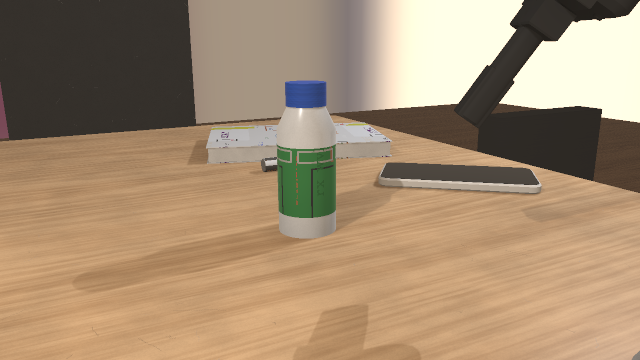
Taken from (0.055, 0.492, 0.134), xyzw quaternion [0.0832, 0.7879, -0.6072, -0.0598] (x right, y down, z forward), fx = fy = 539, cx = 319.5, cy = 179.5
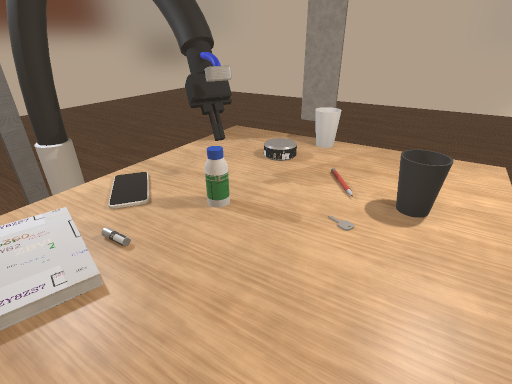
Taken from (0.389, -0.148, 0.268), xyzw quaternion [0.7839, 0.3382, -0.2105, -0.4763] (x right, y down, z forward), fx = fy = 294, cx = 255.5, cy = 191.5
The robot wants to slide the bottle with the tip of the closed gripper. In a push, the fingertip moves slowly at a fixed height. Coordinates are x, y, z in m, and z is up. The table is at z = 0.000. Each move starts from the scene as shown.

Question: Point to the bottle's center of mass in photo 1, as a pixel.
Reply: (306, 166)

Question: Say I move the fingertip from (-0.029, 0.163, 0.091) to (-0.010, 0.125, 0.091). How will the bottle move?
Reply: It starts to tip over.

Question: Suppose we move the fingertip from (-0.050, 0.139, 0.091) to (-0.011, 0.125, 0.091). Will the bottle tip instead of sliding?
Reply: Yes.
